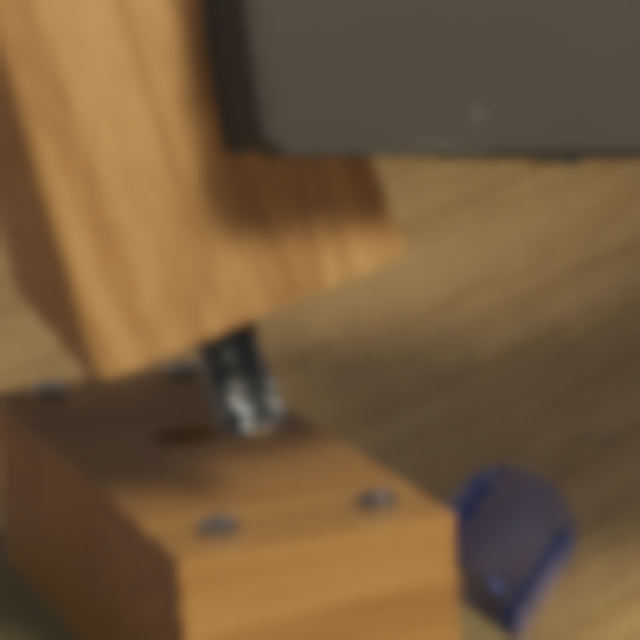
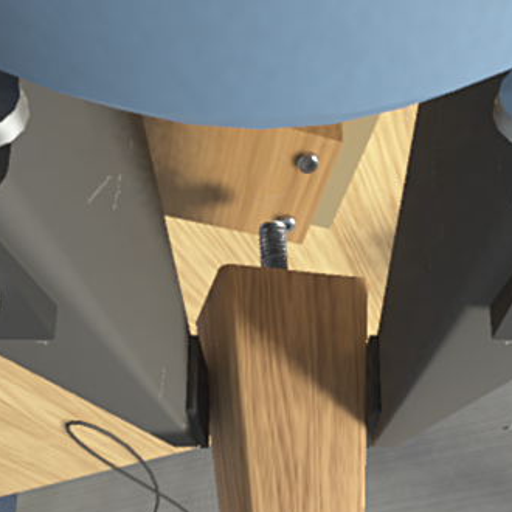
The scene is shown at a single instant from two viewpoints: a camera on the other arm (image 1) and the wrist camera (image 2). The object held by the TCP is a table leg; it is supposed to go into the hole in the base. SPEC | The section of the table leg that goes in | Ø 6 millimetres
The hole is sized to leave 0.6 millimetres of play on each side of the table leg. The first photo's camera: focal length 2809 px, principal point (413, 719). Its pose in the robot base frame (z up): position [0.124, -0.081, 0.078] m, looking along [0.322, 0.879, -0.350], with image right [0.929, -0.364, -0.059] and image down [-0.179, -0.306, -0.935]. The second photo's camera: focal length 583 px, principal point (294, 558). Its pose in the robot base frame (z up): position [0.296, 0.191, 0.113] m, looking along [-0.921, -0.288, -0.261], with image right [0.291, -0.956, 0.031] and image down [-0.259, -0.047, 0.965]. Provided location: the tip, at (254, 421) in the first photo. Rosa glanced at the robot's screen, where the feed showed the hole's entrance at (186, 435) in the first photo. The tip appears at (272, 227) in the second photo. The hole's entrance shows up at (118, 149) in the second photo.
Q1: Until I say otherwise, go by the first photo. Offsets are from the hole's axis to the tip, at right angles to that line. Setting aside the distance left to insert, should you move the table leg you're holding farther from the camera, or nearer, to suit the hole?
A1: Farther

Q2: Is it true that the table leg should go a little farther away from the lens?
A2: Yes

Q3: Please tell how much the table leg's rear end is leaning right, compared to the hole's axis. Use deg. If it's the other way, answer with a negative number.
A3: -13

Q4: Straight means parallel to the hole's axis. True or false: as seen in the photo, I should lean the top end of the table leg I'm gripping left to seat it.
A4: False

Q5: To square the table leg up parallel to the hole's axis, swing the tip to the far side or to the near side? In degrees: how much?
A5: Near side, 10 deg
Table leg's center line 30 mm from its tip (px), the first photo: (155, 124)
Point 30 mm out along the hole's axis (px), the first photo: (160, 146)
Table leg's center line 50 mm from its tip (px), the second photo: (285, 465)
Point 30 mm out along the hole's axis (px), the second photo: (110, 278)
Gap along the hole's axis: 8.7 mm
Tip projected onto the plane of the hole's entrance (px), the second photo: (271, 194)
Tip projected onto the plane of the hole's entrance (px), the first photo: (261, 511)

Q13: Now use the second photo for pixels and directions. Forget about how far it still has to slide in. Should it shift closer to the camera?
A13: Yes

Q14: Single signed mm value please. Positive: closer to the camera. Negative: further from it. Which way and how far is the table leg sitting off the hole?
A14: -6.0
